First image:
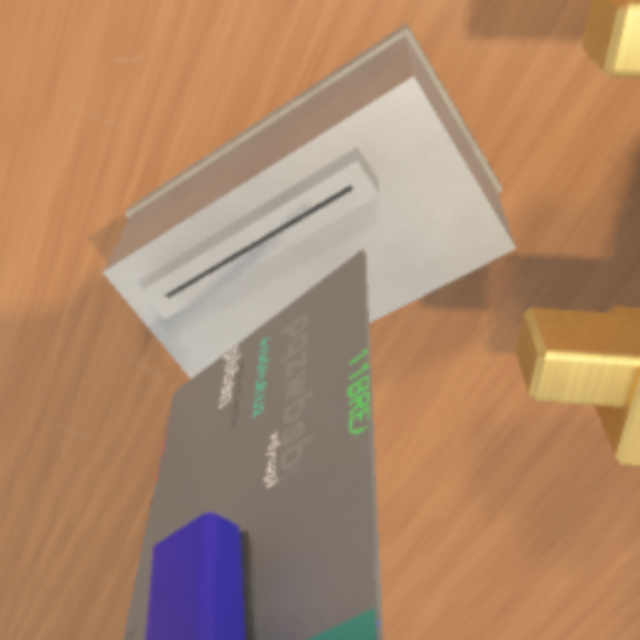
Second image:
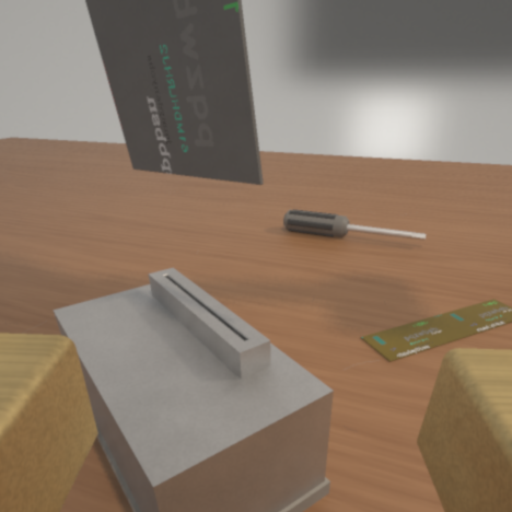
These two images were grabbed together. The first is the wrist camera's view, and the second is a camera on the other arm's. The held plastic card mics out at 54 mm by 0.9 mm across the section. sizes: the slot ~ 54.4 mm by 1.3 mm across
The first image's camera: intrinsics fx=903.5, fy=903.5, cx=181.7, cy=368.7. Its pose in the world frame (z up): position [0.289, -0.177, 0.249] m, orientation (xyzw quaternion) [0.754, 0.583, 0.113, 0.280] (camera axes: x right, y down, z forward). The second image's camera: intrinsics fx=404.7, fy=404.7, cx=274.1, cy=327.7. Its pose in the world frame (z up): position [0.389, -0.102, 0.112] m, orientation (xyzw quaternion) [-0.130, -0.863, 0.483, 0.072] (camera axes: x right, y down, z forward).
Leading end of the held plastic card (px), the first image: (262, 326)
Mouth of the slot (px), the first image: (253, 245)
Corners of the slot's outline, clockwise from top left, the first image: (167, 293), (346, 187), (349, 192), (170, 297)
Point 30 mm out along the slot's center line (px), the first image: (241, 307)
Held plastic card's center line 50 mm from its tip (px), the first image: (243, 513)
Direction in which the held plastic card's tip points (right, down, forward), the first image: [0.13, -0.64, 0.76]
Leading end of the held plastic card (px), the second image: (188, 175)
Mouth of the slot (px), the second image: (200, 302)
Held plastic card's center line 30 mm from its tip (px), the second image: (157, 33)
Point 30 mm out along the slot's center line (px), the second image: (190, 208)
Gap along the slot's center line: 39.8 mm
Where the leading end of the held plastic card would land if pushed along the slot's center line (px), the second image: (202, 310)
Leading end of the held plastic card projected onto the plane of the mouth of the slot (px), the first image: (276, 241)
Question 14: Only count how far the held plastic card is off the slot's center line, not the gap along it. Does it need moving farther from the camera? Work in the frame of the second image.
Yes.
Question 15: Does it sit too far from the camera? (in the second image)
No.
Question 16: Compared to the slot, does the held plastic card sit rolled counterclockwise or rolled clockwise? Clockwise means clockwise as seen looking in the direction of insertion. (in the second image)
Counterclockwise
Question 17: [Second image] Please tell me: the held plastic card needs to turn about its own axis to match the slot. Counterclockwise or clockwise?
Clockwise
